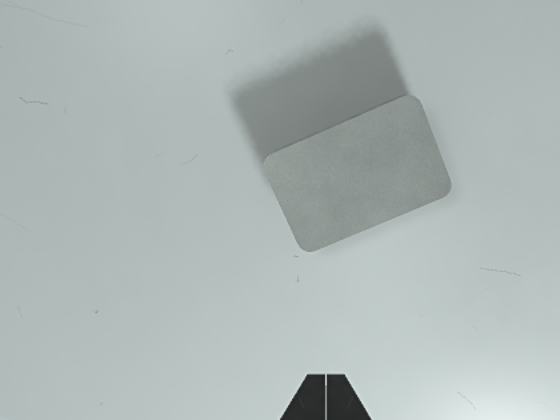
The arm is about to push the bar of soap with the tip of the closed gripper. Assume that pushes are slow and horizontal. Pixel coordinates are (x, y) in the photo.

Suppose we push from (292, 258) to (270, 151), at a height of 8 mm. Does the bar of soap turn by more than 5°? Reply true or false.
true
